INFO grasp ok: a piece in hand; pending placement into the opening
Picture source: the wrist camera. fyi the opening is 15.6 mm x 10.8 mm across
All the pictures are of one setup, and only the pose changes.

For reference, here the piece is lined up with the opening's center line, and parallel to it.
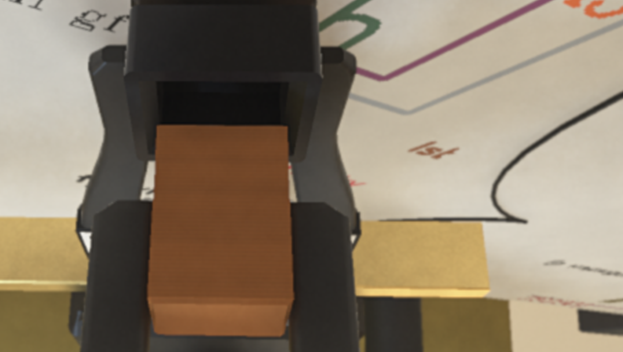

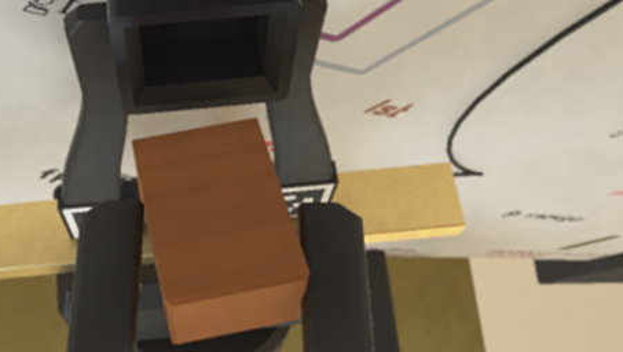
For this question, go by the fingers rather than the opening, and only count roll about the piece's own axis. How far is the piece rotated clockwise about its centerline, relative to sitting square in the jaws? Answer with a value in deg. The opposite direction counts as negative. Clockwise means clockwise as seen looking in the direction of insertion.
-1

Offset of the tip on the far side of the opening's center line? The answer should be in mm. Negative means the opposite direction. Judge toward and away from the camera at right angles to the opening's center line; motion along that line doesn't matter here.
2.3

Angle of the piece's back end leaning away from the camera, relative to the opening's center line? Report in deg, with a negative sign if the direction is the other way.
-5

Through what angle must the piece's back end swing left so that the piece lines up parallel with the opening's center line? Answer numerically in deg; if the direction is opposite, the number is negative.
7

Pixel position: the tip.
(195,153)

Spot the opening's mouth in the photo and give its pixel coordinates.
(205,63)

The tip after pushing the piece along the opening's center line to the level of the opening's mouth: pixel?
(186,78)

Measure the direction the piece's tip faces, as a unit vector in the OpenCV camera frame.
[-0.20, -0.85, 0.48]

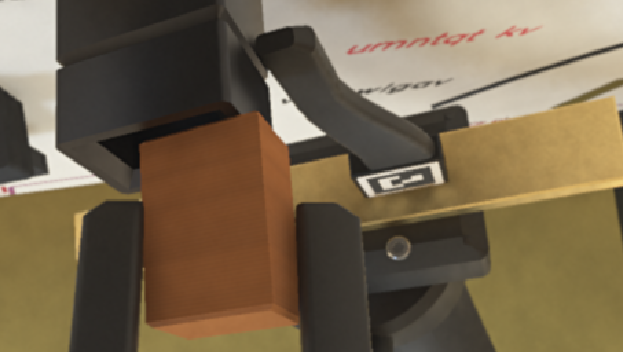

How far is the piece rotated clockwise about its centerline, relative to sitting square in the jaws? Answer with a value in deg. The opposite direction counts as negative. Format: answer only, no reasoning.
-25

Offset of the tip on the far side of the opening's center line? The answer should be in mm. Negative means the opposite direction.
-2.9

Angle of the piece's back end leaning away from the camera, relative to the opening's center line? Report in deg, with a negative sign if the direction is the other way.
0

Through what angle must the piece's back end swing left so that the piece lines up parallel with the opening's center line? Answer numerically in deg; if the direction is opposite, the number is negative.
0

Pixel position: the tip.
(214,141)

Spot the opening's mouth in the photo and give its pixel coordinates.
(169,154)

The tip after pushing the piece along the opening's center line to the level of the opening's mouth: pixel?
(214,140)

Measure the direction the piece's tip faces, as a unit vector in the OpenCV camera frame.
[-0.05, -0.97, 0.26]

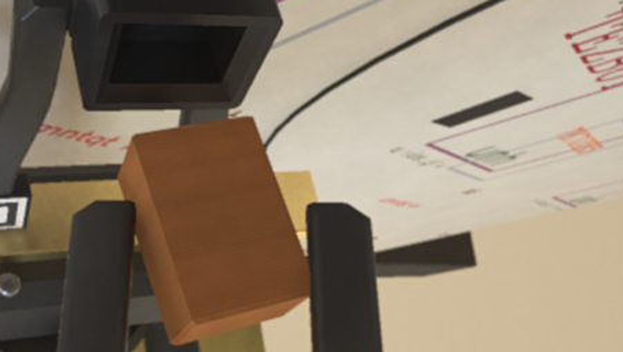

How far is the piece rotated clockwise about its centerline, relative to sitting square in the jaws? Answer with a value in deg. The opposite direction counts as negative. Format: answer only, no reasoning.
17

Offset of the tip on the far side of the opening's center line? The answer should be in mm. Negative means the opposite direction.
-0.8

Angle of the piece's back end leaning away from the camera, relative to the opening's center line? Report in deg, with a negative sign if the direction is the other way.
8

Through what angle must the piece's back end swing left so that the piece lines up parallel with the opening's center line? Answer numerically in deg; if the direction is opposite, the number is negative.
5

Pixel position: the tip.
(182,144)

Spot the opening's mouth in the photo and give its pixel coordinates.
(179,66)

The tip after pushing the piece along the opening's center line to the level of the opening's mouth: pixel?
(162,66)

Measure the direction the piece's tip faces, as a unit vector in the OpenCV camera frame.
[-0.31, -0.93, 0.22]

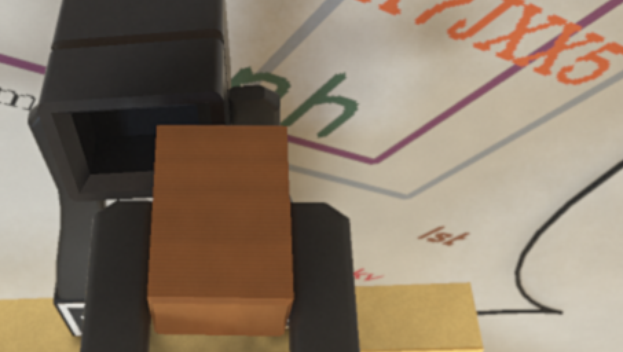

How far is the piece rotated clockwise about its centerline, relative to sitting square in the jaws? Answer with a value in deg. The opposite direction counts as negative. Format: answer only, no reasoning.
0

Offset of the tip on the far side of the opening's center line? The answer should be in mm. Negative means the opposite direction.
-4.3

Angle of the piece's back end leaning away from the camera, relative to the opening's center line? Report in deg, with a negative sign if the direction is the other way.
10

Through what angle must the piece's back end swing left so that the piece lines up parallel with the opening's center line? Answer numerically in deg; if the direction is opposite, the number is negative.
1

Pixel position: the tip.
(221,148)

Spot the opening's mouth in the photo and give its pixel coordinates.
(139,151)

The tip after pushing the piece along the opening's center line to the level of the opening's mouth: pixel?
(221,131)

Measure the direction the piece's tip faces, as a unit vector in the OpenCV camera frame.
[0.03, -0.91, 0.41]

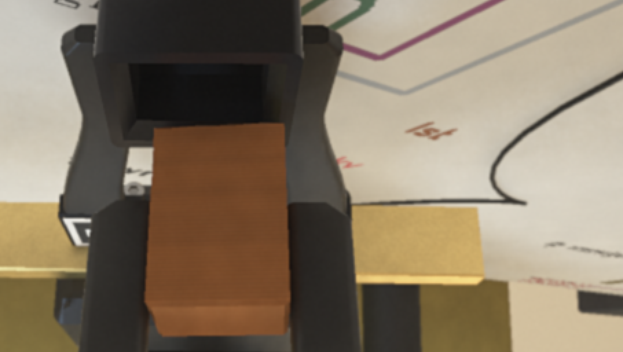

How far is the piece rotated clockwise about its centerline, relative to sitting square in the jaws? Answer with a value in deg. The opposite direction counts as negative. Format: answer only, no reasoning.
-5

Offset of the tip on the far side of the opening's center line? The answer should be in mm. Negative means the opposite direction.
4.1

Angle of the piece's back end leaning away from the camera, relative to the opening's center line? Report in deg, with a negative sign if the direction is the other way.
0

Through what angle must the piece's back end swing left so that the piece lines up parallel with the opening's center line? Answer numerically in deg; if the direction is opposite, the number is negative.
0

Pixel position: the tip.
(221,147)

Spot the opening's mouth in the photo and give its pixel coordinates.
(198,105)

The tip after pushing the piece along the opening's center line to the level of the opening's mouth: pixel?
(221,126)

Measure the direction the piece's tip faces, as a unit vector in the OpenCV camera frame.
[0.02, -0.92, 0.39]

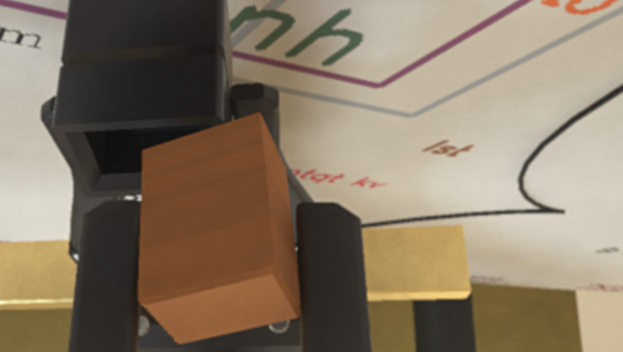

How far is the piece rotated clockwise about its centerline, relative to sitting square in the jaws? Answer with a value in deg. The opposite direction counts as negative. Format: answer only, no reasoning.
-22

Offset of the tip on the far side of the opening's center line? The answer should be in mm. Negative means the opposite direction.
-9.8

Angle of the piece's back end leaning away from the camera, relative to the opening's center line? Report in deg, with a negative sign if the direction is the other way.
-9

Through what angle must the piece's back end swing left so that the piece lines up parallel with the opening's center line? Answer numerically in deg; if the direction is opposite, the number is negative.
2

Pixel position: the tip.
(215,156)

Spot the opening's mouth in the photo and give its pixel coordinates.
(147,160)

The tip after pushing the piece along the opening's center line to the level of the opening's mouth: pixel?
(215,118)

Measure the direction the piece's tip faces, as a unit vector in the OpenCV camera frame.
[-0.01, -0.83, 0.55]

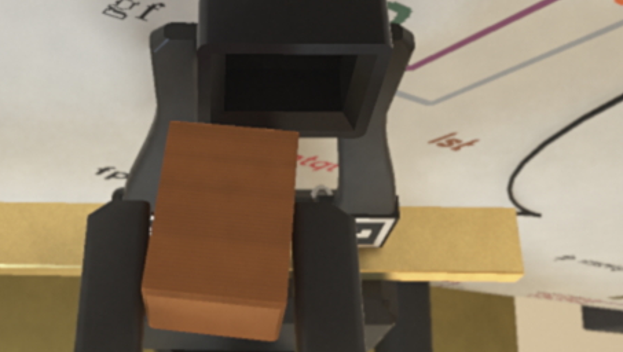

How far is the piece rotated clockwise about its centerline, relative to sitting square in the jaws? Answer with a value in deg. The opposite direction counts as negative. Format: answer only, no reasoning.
0

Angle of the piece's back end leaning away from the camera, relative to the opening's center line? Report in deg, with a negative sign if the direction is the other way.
-1

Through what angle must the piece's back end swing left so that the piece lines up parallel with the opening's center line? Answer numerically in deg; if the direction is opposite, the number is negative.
-6

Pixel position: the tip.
(233,149)

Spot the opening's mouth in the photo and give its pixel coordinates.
(287,95)

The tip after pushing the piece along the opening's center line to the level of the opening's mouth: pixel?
(233,95)

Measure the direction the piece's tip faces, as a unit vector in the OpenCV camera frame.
[0.12, -0.90, 0.42]
